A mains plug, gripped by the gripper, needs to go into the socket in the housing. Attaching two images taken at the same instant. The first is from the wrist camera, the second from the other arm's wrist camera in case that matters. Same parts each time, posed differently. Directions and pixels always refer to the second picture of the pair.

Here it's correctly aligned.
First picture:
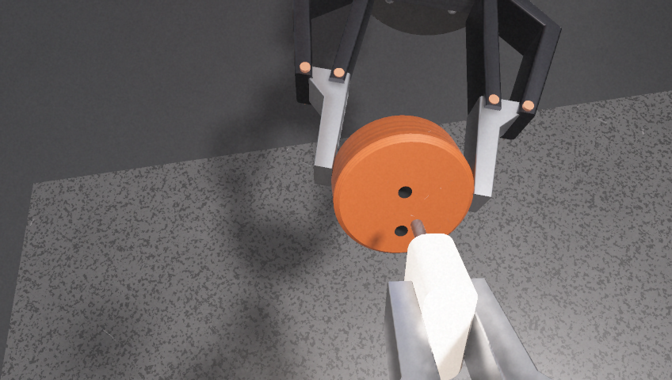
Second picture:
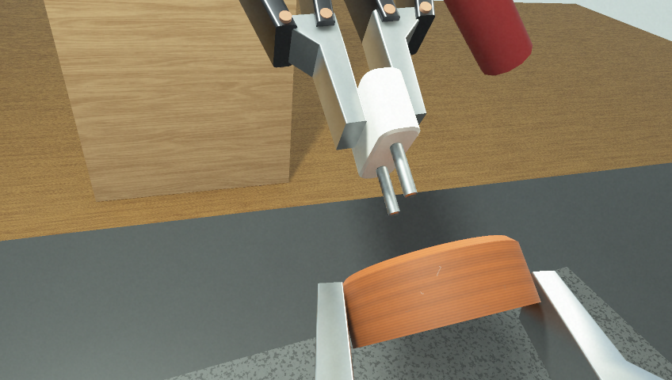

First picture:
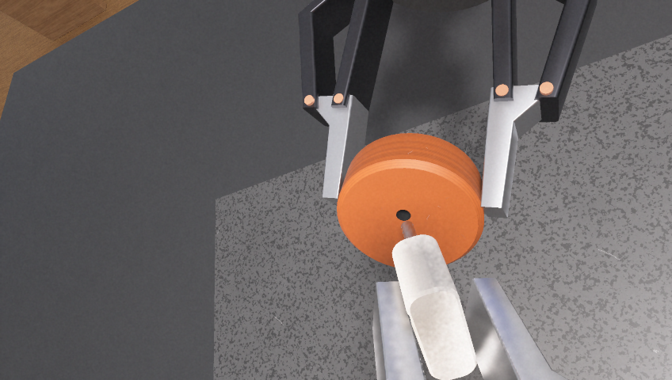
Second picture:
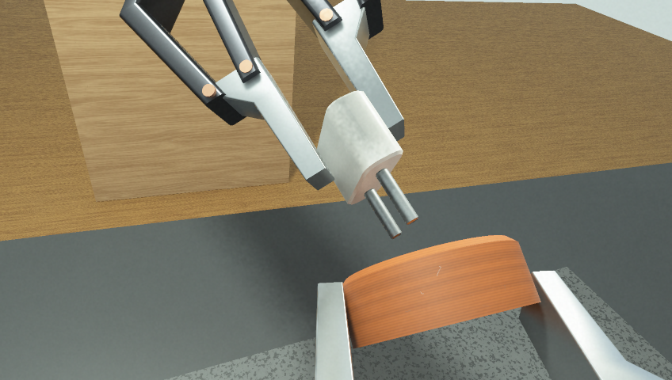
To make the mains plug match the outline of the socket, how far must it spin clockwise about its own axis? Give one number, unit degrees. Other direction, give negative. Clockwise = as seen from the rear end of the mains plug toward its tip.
-3
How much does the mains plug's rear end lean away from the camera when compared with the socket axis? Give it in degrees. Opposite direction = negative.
-8
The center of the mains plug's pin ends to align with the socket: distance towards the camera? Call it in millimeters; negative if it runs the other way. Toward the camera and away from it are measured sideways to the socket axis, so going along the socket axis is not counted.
-5.6
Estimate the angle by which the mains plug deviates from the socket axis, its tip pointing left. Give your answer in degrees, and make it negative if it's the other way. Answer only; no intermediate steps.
-16

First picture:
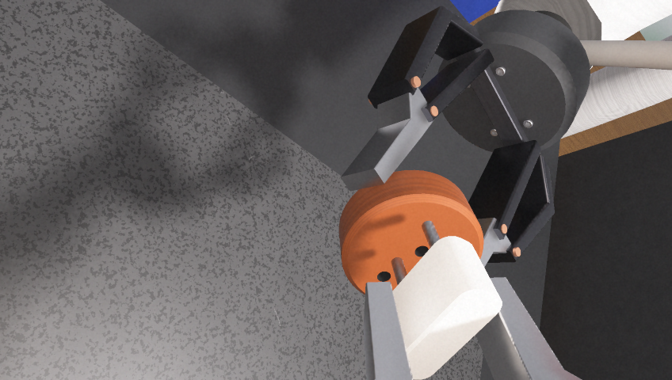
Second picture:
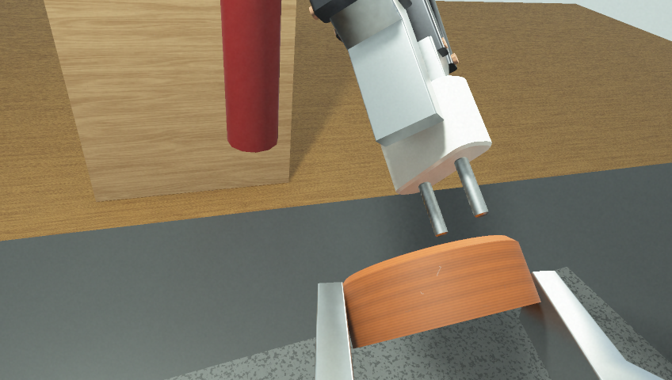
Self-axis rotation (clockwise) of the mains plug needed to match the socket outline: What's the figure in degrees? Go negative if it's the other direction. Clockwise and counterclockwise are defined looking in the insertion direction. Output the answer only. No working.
17
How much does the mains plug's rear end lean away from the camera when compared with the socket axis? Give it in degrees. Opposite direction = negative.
-2
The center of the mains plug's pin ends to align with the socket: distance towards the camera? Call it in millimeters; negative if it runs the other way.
-5.3
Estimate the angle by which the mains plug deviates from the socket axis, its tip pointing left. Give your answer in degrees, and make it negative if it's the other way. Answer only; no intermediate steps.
-2

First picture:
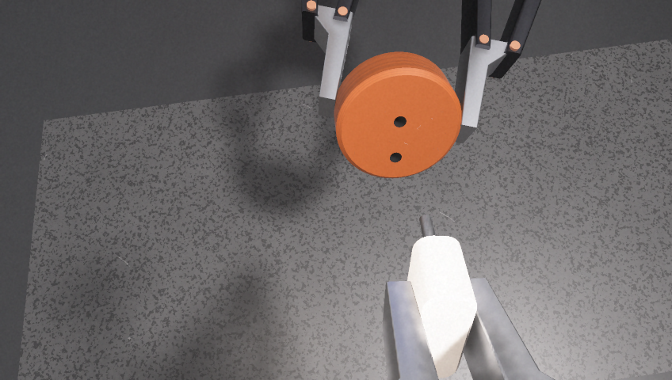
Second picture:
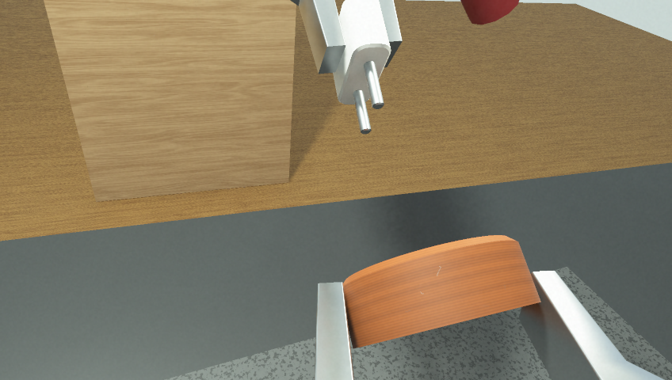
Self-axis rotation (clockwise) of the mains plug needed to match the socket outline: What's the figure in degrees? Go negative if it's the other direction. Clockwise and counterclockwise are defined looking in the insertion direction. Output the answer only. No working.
1
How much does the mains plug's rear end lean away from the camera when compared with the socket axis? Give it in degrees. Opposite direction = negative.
2
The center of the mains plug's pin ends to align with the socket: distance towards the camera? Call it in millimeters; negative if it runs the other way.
5.3
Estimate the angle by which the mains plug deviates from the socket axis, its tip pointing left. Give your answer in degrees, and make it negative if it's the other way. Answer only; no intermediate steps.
4

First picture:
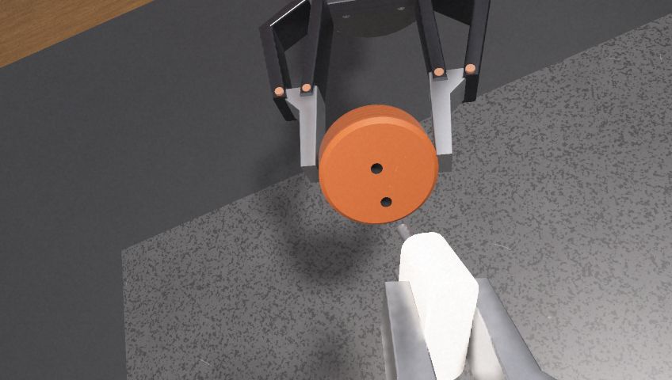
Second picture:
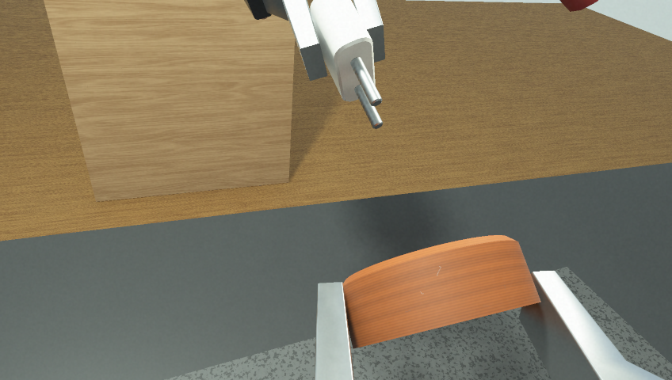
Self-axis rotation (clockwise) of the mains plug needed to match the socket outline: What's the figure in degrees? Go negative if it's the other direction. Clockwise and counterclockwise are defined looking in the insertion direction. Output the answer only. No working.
-17
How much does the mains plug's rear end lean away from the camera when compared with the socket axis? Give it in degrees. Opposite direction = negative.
-2
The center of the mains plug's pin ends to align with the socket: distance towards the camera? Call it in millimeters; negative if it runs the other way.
-2.2
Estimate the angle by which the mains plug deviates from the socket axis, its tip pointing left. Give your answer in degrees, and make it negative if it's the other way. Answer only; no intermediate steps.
-9

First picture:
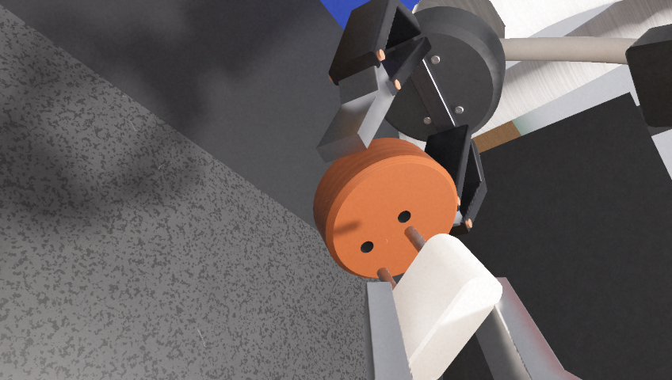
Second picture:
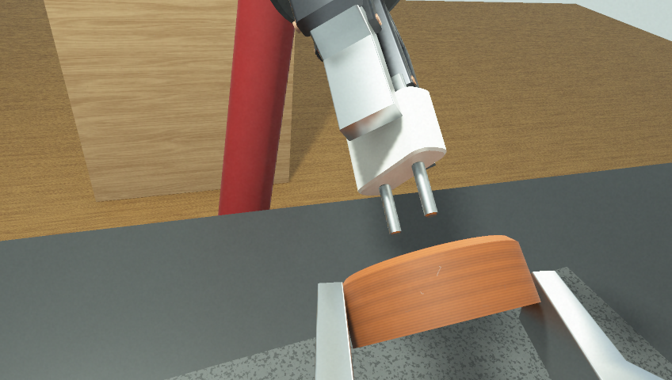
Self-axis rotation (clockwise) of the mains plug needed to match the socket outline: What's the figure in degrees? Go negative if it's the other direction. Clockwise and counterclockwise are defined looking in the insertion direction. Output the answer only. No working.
22
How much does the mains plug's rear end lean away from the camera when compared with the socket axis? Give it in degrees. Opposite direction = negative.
2
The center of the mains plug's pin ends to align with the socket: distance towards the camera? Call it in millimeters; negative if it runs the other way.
1.9
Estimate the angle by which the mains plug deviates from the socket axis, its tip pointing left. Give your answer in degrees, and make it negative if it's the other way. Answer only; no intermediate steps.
2
